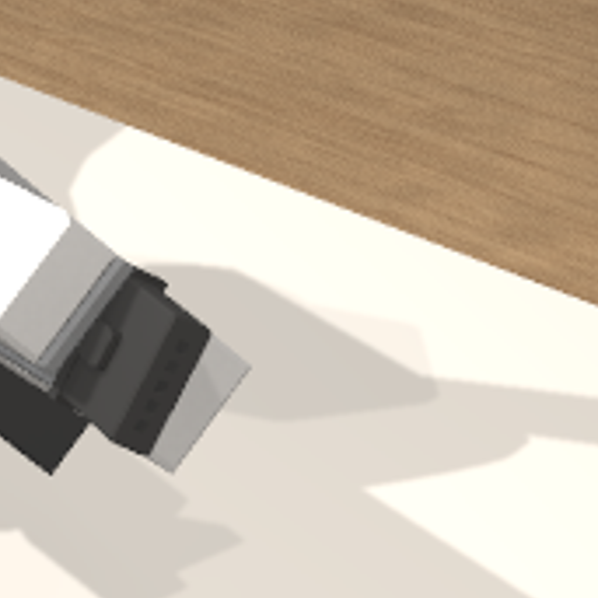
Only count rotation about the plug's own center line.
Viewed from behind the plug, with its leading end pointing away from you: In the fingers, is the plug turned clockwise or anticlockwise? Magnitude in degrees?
13° clockwise
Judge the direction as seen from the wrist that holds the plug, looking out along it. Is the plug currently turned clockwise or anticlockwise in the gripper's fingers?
Clockwise
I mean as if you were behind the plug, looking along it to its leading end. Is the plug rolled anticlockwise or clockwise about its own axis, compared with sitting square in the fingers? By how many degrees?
13° clockwise
